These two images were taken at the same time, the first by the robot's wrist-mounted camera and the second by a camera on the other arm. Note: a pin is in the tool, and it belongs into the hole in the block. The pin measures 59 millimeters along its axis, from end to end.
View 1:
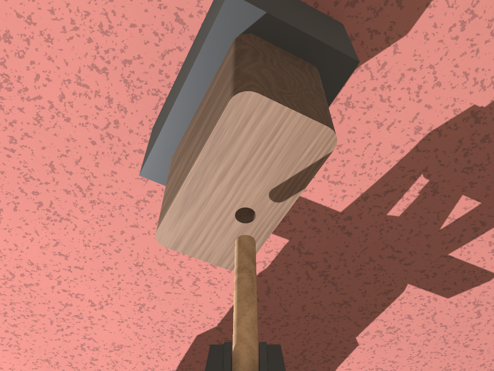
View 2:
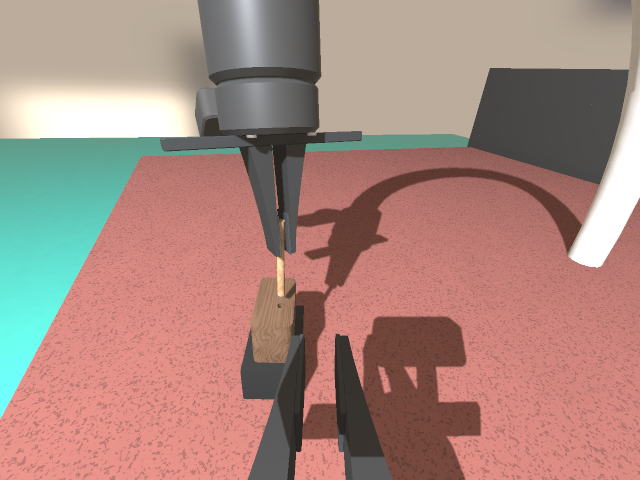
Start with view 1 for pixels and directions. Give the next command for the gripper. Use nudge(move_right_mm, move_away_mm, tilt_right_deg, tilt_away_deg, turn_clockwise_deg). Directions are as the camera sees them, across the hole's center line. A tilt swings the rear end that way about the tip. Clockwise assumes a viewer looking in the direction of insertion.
nudge(0.0, 0.0, 0, 0, 0)
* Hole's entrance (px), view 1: [245, 215]
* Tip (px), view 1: [245, 242]
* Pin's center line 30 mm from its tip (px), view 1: [245, 341]
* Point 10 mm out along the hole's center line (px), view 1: [245, 240]
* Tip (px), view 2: [281, 294]
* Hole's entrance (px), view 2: [281, 305]
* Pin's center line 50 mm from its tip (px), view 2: [280, 233]
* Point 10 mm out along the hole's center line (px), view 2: [281, 294]
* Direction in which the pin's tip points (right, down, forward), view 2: [-0.06, 0.87, 0.49]
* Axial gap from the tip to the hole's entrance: 10.7 mm
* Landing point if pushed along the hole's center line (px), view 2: [281, 305]
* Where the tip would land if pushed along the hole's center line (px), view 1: [245, 215]
